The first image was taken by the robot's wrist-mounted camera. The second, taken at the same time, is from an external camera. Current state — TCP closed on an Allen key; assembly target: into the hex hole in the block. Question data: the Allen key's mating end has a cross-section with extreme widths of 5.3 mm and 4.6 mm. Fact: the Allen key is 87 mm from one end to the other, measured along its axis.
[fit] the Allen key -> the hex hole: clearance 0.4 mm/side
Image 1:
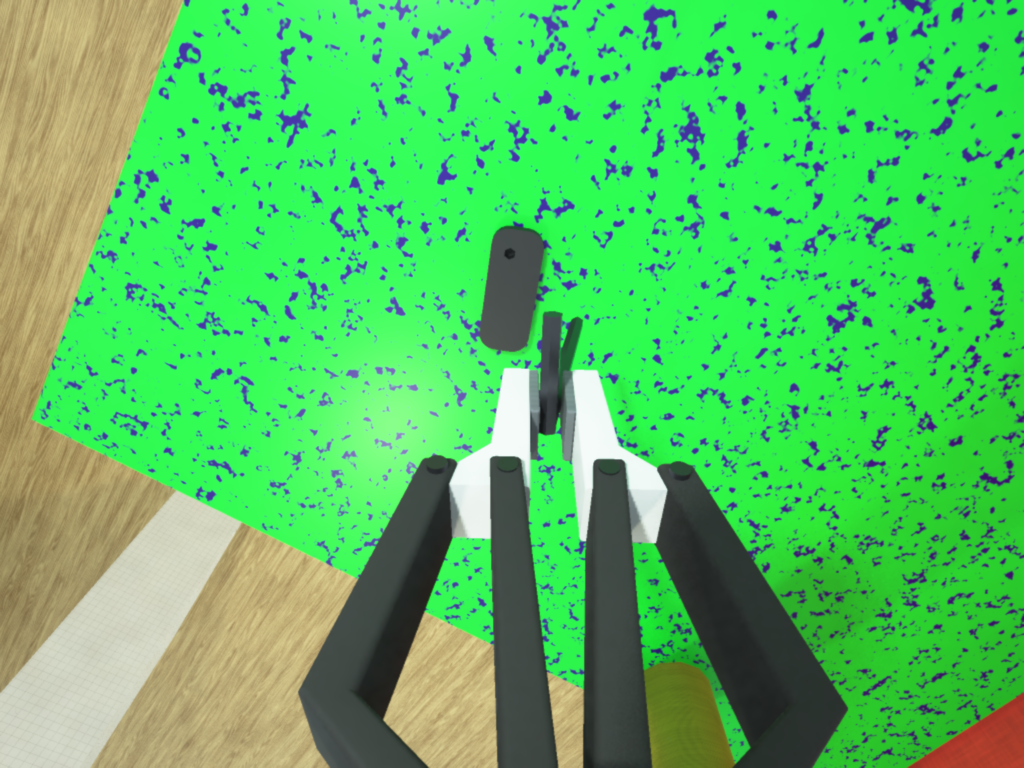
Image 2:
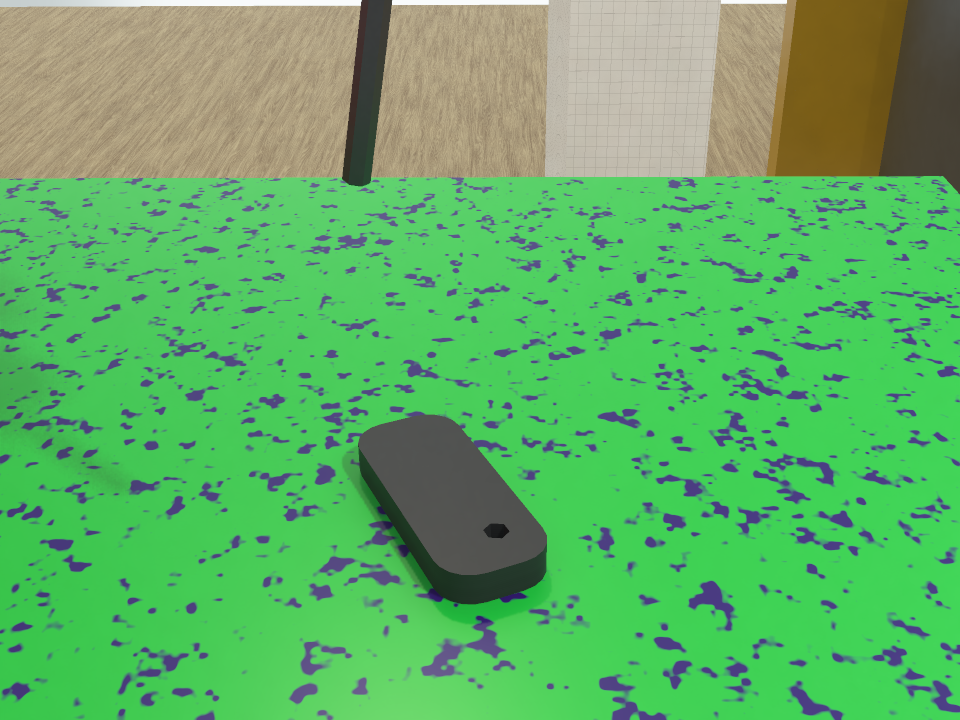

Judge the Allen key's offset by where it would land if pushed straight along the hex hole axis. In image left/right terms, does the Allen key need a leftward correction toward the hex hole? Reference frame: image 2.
No
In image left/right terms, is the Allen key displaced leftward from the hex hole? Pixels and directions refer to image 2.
Yes
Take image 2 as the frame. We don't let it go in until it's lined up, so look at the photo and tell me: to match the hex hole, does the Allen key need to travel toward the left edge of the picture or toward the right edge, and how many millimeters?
Toward the right edge, 26.4 mm
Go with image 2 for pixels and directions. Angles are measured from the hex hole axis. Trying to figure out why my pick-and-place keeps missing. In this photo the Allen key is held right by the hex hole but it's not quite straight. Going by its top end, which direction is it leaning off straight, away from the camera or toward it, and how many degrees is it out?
Away from the camera, 3°
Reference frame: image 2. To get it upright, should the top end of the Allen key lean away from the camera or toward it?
toward
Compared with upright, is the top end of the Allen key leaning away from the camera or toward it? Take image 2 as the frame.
away
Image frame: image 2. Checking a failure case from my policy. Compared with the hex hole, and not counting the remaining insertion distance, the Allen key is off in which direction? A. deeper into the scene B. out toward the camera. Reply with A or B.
B
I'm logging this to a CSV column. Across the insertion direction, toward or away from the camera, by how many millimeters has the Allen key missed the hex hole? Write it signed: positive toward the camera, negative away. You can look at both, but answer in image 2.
9.9
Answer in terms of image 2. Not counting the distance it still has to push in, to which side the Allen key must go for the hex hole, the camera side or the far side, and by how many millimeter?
To the far side, 9.9 mm.
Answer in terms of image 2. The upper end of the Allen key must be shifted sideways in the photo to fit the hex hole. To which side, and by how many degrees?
Left, 10°
